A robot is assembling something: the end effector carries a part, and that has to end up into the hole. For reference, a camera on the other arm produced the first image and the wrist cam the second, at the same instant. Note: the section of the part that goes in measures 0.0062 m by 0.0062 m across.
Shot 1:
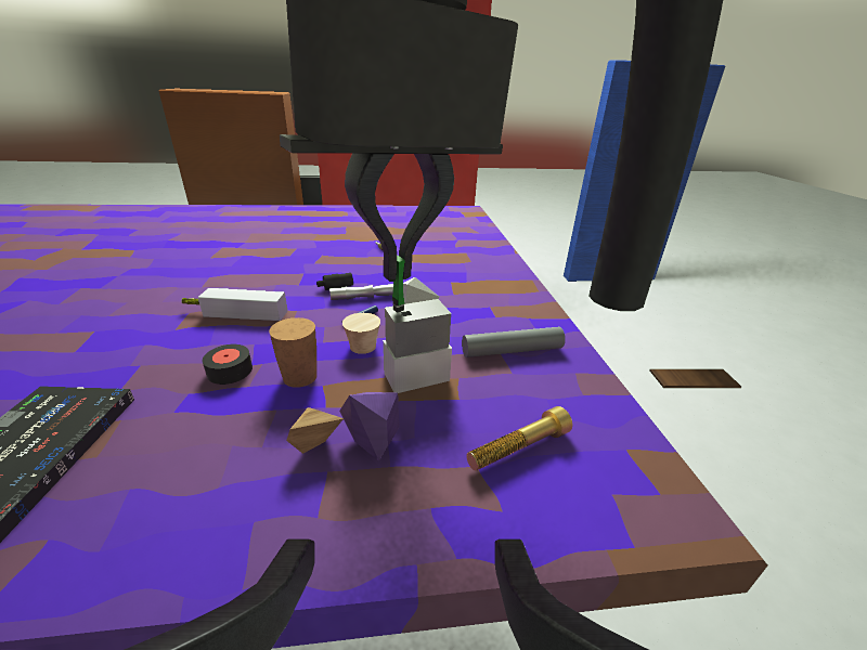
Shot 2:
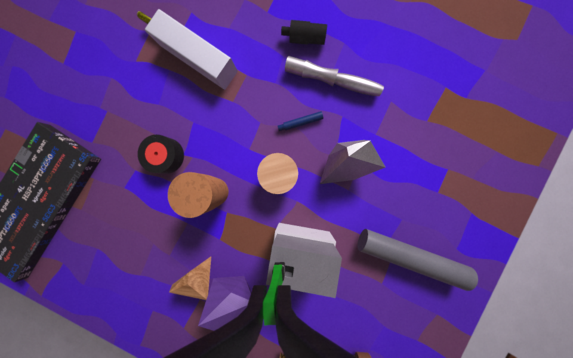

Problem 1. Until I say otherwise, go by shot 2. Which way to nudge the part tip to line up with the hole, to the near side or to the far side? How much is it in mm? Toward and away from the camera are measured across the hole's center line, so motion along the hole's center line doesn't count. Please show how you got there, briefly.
Shot 2: leading end at (280, 266), hole at (287, 271)
Shot 1: leading end at (398, 309), hole at (406, 313)
Let g be the gap along the axis, d the offset away from shot 2's camera, and s the offset to the right in shot 2
s ≈ -5.1 mm
In shot 2 it looks -1.9 mm out along the axis: 0.4 g + 0.92 d + 0.04 s = -1.9
In shot 1 it looks 2.6 mm out along the axis: 0.87 g - 0.46 d + 0.17 s = 2.6
Solving: g = 2.4 mm, d = -2.9 mm
Answer: 2.9 mm to the far side
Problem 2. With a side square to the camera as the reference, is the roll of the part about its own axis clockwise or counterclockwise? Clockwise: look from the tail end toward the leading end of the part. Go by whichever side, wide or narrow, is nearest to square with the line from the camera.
Counterclockwise
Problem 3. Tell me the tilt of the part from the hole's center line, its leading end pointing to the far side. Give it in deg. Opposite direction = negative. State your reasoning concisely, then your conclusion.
If it were straight, the part would be seen about 23° from end-on
It's seen about 27° from end-on
Its tail end leans 27 - 23 = 4° to the far side, so its leading end points to the near side
Answer: -4
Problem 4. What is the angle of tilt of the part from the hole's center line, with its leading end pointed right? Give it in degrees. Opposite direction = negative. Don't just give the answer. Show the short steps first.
Leading end at (280, 266)
30 mm back along its center line: (272, 298)
If it were straight, that would be at (274, 294)
The difference has a component of 1.3 px left
At about 2.22 px/mm, that's 1.3 / 2.22 = 0.6 mm
Its tail end leans asin(0.6 / 30) = 1° that way, so its leading end points right
Answer: +1
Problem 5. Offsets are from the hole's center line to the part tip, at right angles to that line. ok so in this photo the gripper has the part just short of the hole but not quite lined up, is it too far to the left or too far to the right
too far to the left
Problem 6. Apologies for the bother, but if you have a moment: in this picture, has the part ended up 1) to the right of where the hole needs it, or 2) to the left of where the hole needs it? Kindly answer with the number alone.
2
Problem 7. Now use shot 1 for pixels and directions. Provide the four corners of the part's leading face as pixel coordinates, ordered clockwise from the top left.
(392, 309), (399, 306), (404, 310), (397, 313)
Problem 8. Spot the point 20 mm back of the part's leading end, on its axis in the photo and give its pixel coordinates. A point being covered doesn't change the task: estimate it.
(398, 285)
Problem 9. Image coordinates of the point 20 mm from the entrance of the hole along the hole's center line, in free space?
(406, 288)
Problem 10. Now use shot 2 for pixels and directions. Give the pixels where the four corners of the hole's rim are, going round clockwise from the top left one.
(283, 265), (294, 267), (292, 277), (281, 275)
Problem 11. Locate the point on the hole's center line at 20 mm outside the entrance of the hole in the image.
(286, 288)
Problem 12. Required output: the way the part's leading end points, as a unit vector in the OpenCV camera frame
[0.08, -0.05, 1.00]
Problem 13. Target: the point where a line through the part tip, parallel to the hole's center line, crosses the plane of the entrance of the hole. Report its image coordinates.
(280, 265)
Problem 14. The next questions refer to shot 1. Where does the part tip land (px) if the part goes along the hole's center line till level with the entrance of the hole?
(398, 312)
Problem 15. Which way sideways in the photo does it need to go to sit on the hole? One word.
right
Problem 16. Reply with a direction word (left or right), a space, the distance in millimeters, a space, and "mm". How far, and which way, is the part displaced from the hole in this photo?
left 5.8 mm
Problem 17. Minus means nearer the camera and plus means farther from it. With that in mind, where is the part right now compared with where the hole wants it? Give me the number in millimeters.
+1.0 mm
